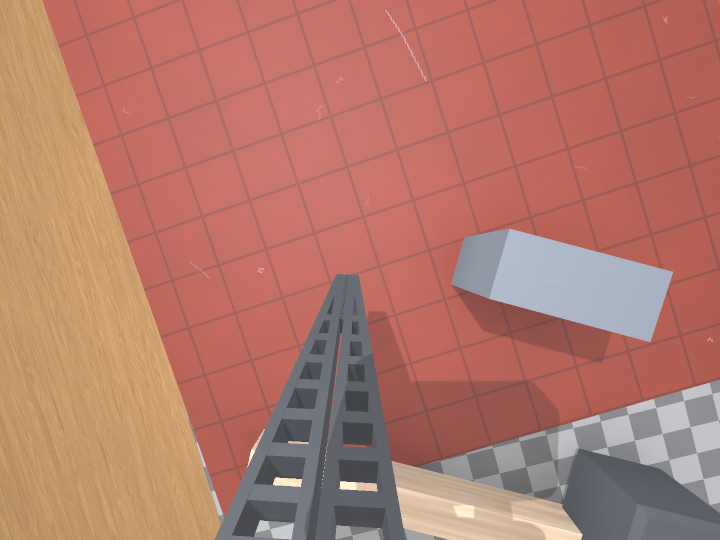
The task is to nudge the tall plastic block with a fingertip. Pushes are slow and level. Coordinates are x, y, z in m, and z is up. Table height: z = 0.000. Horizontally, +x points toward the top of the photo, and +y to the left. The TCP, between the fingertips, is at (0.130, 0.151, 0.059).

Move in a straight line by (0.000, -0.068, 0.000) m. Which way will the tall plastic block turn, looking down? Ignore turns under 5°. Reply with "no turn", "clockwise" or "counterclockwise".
no turn

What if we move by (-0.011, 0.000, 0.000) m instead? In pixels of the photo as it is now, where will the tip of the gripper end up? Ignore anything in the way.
(347, 306)

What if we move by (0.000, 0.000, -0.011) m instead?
(349, 279)

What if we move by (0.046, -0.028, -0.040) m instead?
(405, 190)

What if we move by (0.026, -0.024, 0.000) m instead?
(405, 219)
